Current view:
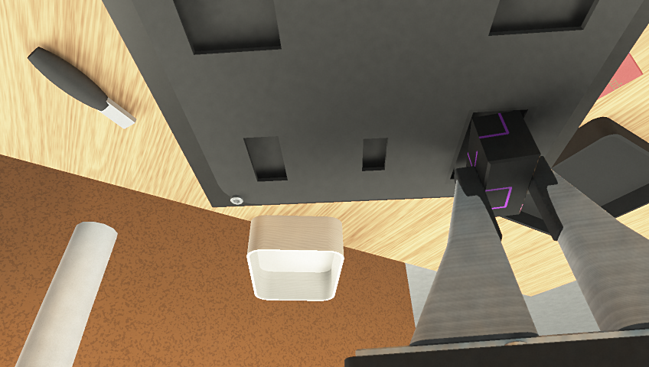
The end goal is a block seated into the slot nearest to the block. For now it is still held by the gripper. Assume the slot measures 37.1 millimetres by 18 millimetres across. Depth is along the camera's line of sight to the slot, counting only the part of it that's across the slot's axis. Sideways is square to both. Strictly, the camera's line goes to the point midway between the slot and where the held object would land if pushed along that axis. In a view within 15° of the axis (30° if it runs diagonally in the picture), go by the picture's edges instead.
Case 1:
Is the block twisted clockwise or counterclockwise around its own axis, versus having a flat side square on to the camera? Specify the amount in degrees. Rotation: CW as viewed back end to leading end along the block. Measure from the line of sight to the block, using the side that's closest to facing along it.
Clockwise, 18°
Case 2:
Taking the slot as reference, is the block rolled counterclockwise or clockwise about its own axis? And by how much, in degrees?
Counterclockwise, 9°
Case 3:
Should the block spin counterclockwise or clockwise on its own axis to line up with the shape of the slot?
Clockwise
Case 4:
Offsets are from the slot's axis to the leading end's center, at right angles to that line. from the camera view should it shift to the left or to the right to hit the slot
to the left
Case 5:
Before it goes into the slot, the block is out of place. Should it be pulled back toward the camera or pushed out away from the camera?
Pushed out
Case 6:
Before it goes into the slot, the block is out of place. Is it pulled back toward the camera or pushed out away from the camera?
Pulled back
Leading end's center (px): [488, 146]
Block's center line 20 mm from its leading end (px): [505, 190]
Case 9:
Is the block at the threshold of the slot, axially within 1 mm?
Yes
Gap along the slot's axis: 0.1 mm
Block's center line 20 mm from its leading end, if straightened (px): [505, 190]
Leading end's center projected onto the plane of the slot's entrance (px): [488, 145]
